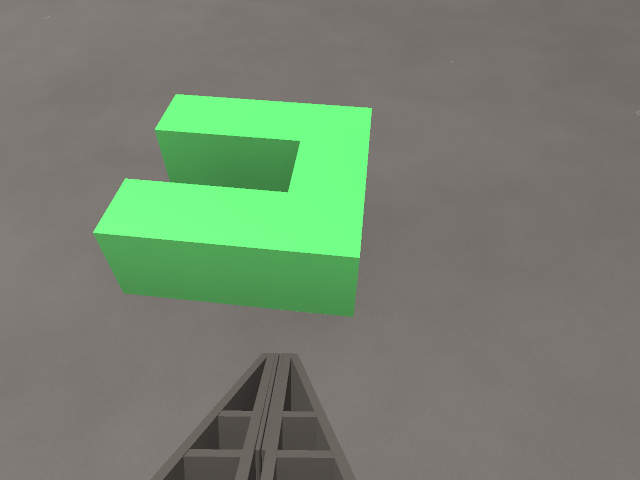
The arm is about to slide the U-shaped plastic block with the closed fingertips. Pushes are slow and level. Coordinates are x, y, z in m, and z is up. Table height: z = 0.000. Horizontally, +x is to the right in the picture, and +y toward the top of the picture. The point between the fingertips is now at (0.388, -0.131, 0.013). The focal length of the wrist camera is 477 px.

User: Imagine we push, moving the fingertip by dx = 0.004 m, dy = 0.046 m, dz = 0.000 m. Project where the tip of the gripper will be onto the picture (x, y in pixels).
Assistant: (299, 246)

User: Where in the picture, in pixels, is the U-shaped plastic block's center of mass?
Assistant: (266, 195)

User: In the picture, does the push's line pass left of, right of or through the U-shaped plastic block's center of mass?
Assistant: Right of it

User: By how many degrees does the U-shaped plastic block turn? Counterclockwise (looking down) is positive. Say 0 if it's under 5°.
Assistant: 9
